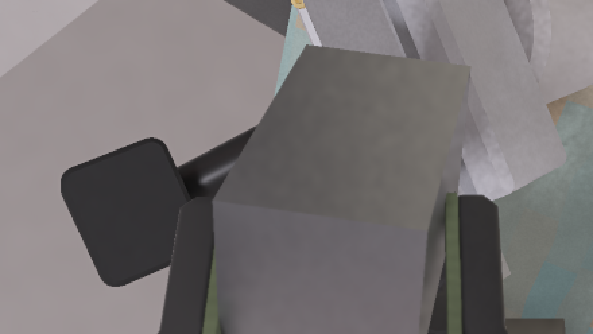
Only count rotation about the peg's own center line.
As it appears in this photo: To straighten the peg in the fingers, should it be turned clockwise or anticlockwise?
anticlockwise
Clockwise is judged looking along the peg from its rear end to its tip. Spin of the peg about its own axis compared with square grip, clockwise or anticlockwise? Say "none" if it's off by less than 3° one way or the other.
clockwise
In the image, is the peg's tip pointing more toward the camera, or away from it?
away
